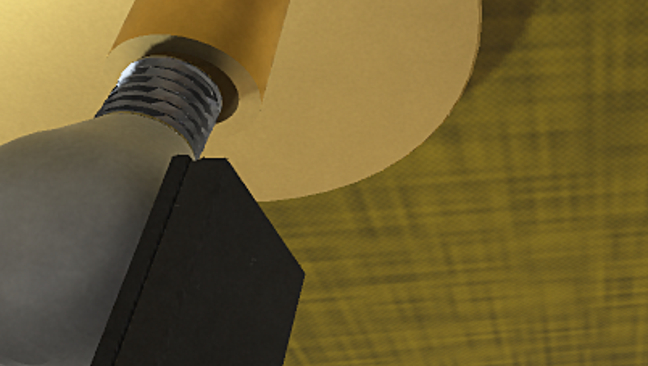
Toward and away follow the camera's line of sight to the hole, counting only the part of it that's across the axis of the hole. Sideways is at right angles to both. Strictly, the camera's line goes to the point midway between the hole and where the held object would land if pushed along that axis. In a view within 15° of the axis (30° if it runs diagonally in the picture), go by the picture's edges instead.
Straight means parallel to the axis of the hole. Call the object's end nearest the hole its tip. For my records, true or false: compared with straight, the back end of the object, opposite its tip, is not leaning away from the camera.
True
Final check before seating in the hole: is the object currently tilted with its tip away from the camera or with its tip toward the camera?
It is tilted with its tip 4° away from the camera.
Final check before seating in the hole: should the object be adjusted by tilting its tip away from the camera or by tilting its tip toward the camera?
It should be adjusted by tilting its tip 4° toward the camera.
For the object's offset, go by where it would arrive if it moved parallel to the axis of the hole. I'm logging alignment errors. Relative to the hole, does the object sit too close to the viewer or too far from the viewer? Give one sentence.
It sits too close to the viewer.
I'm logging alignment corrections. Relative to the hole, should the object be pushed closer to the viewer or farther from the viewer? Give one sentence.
It should be pushed farther from the viewer.
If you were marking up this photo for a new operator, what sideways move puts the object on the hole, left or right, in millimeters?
Right, 1 mm
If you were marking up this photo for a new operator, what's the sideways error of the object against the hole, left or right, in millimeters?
Left, 1 mm
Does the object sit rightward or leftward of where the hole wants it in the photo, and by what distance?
Leftward, 1 mm
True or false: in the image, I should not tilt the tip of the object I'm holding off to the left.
False
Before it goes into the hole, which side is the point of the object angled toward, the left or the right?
It's angled toward the right.
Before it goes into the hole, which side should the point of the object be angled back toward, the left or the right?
It should be angled back toward the left.
